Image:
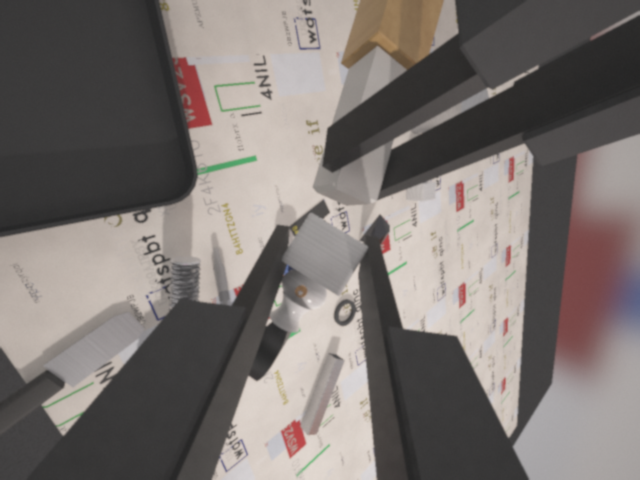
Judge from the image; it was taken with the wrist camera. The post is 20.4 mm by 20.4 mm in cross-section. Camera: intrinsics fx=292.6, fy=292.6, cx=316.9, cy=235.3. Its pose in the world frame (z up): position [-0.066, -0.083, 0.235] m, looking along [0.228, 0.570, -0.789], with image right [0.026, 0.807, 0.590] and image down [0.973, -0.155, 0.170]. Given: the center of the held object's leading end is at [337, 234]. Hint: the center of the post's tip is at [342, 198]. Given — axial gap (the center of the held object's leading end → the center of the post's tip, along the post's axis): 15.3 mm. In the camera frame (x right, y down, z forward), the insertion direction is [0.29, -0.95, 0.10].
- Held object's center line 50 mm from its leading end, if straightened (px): [303, 352]
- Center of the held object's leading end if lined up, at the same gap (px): [332, 232]
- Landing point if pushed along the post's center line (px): [347, 200]

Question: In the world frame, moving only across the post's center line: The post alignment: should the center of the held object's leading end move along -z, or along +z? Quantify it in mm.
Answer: -z, 2 mm

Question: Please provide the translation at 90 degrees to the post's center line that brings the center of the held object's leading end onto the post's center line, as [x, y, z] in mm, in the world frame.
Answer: [-0.7, -1.8, -1.8]

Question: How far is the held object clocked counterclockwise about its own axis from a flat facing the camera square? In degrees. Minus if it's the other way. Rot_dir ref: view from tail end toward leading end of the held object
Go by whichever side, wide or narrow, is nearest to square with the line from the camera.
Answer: 2.4

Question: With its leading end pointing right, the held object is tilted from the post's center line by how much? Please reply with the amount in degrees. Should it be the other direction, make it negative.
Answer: 15.1

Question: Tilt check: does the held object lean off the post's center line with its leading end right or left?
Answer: Right

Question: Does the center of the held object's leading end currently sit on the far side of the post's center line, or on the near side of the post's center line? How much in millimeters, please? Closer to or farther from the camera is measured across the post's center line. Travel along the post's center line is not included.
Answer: 0 mm

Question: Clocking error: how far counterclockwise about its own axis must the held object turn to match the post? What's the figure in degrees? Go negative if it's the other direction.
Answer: -32.1

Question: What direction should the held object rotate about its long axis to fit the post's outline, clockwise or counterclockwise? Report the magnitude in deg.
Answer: Clockwise, 32.1°

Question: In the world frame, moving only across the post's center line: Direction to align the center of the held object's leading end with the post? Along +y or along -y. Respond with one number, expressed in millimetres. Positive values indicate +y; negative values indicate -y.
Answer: -2

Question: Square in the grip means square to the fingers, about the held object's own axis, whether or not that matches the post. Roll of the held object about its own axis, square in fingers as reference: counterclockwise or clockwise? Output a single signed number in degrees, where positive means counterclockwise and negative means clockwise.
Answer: 0.8

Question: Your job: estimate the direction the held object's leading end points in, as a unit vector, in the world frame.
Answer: [-0.78, 0.62, 0.08]

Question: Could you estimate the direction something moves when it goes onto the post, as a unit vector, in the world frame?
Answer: [-0.90, 0.44, -0.08]

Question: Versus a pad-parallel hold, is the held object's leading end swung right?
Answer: Yes
